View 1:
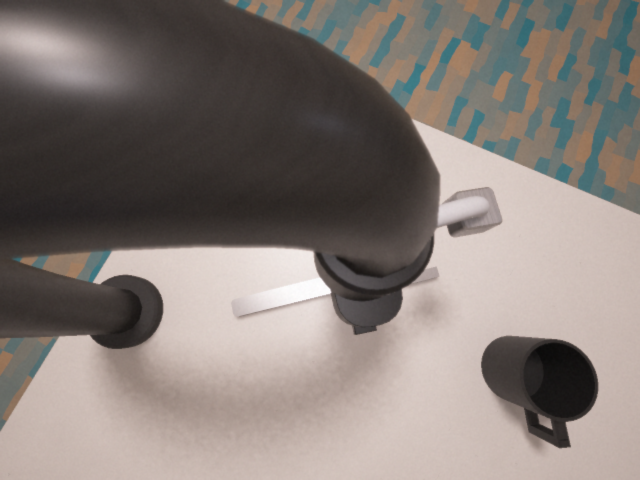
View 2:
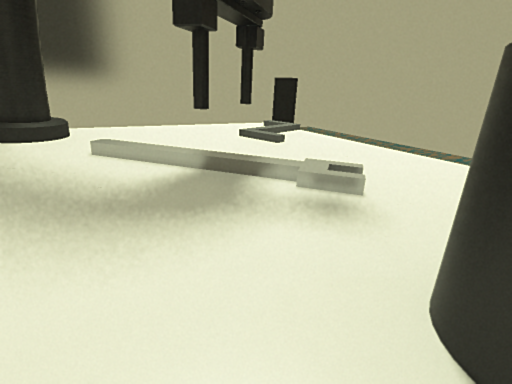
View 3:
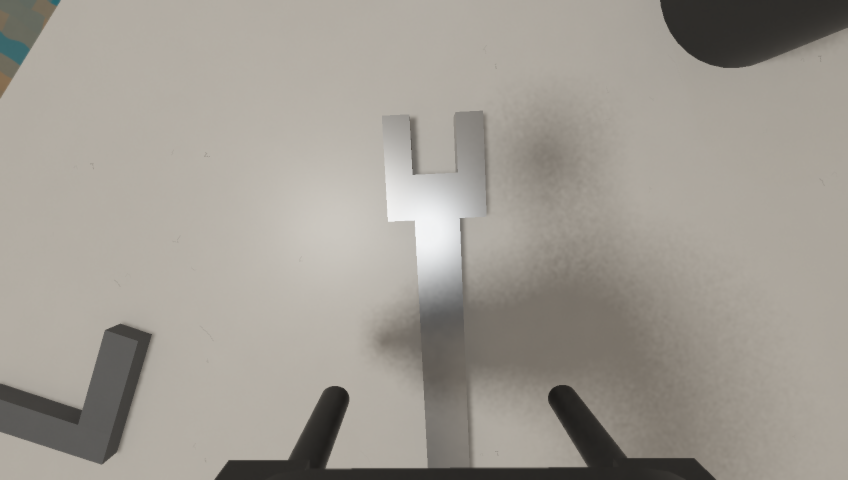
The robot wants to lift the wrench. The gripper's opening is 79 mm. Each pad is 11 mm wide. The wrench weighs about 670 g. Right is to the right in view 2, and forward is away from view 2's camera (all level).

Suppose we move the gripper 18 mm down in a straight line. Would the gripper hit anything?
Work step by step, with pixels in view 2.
Path of the gripper's tip: [227, 105] to [226, 127]
Height above the table: 56 mm to 38 mm
Nothing is in the way.
Answer: No
